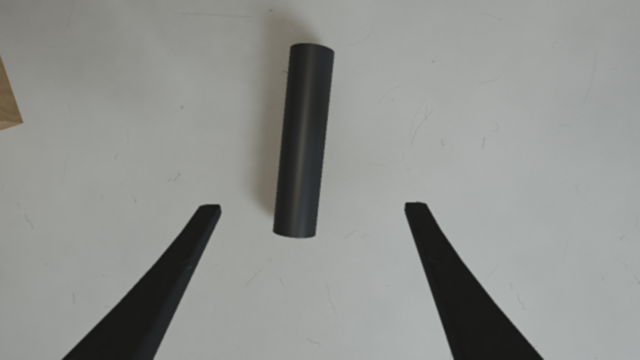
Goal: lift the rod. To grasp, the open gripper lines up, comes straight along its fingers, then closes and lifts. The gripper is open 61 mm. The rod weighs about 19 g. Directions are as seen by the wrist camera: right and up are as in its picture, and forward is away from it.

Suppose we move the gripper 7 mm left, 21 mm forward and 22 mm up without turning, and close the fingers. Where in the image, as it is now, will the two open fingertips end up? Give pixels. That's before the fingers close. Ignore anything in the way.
(219, 148) and (373, 145)

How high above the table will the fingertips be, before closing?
18 mm

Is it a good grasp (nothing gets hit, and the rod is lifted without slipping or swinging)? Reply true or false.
false
